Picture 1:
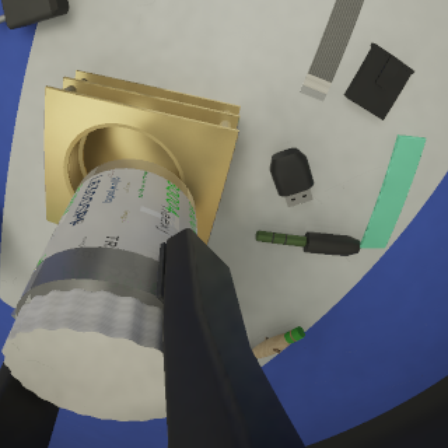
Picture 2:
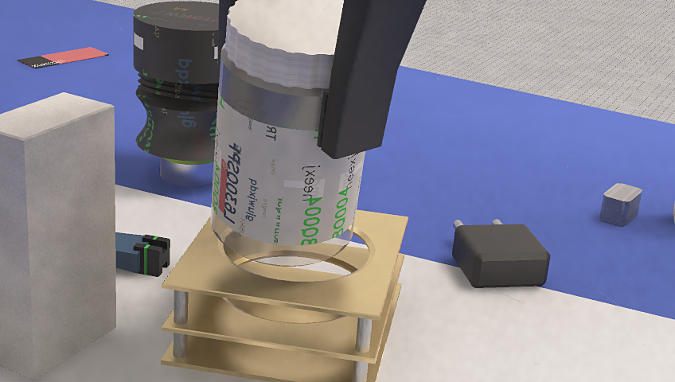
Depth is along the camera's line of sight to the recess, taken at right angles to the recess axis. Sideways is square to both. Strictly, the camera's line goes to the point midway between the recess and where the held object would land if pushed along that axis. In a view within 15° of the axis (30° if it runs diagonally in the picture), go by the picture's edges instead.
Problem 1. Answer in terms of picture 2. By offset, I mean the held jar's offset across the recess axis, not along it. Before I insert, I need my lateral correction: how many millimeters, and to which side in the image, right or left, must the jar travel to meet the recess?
6.1 mm, right

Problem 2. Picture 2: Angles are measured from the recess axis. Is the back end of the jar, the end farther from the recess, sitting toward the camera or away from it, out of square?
Toward the camera

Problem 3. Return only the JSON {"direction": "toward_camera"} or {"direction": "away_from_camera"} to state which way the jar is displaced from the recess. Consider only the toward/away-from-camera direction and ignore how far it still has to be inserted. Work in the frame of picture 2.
{"direction": "toward_camera"}

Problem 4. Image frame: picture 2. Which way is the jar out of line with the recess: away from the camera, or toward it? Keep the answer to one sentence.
It is out of line toward the camera.

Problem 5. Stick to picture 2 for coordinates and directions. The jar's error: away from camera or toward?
Toward the camera.

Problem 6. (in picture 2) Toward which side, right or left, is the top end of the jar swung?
right

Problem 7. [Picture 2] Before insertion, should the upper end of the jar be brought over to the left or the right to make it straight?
left
